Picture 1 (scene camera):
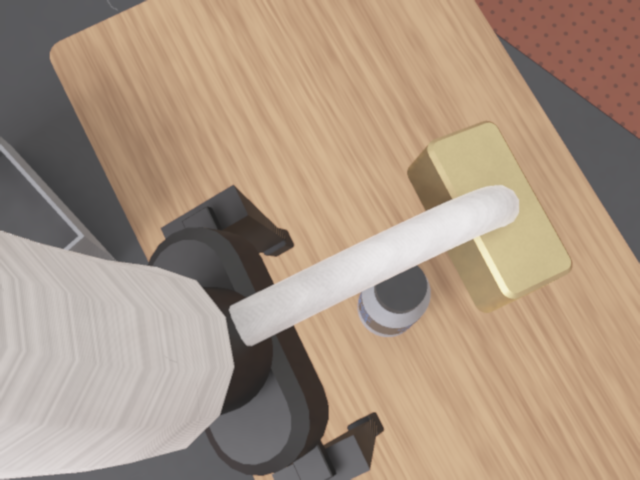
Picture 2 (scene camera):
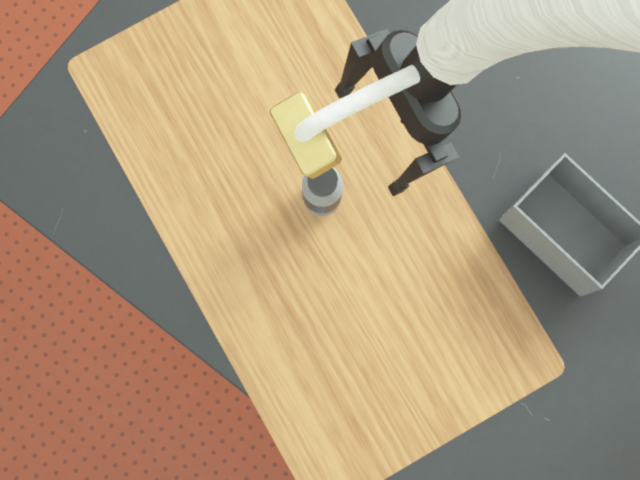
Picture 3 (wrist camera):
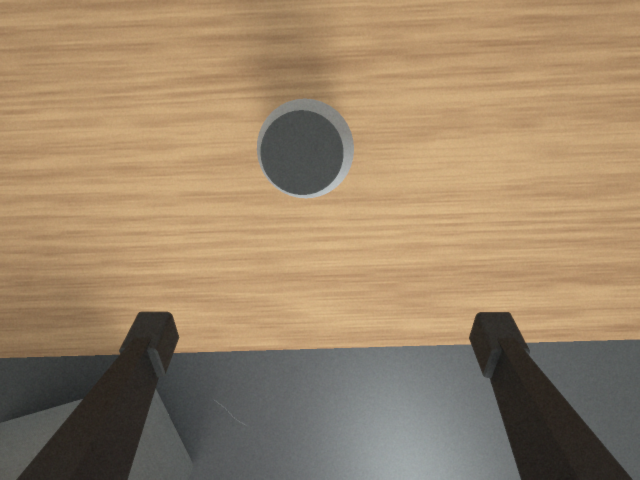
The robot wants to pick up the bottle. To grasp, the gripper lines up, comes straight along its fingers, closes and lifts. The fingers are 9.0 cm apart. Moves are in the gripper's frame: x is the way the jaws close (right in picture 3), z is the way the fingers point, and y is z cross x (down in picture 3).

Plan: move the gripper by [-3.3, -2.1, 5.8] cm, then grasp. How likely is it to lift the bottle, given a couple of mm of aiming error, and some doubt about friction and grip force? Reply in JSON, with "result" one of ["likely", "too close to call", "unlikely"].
{"result": "unlikely"}

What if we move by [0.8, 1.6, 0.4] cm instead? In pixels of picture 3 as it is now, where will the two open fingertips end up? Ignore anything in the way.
[213, 350] and [481, 350]

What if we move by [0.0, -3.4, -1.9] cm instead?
[117, 280] and [531, 280]

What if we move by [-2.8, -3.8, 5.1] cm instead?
[119, 144] and [372, 143]

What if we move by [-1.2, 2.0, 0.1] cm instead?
[155, 364] and [423, 365]

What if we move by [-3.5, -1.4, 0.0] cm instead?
[42, 290] and [357, 290]

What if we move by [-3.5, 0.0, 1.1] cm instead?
[80, 300] and [355, 301]

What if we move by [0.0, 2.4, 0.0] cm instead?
[191, 374] and [456, 375]

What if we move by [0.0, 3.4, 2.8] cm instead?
[213, 331] and [433, 331]
